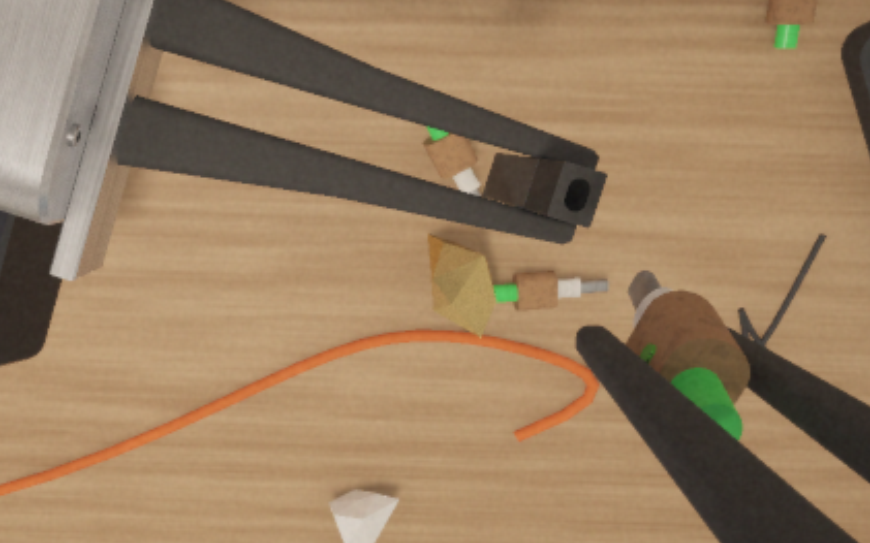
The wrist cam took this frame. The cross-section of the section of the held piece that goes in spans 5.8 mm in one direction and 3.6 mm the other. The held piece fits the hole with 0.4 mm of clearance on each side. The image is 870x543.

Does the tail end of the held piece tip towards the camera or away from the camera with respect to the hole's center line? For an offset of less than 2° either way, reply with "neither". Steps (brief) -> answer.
Tip at (641, 284)
30 mm back along its center line: (678, 362)
If it were straight, that would be at (743, 325)
The difference has a component of 41.5 px towards the camera
At about 6.83 px/mm, that's 41.5 / 6.83 = 6.1 mm
Its tail end leans asin(6.1 / 30) = 12° that way, so its tip points away from the camera
Answer: towards
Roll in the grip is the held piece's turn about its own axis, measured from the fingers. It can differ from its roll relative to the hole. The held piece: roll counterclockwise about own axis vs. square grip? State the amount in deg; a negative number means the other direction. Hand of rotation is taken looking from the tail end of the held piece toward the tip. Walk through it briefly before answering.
Across its tip, its midline runs from (633, 298) to (649, 271)
Square in the fingers, that would run from (639, 300) to (643, 269)
So it's rolled about 20° clockwise
Answer: -20
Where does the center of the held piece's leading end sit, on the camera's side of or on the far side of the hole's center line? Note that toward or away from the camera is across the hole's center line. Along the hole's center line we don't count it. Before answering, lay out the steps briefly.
Tip at (641, 284), hole at (577, 194)
Gap along the axis ≈ 19.3 mm
Pushed straight in, it lands at (594, 266)
Its miss has a component of 39.5 px away from the camera
Scale that way ≈ 5.01 px/mm
Offset = 39.5 / 5.01 = 7.9 mm
Answer: far side
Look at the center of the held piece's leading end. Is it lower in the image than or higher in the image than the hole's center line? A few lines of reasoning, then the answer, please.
Tip at (641, 284), hole at (577, 194)
Gap along the axis ≈ 19.3 mm
Pushed straight in, it lands at (594, 266)
Its miss has a component of 63.0 px down in the image
Scale that way ≈ 5.13 px/mm
Offset = 63.0 / 5.13 = 12.3 mm
Answer: lower
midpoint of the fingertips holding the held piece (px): (649, 336)
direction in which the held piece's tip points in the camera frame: [0.25, -0.28, 0.93]
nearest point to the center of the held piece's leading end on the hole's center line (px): (622, 204)
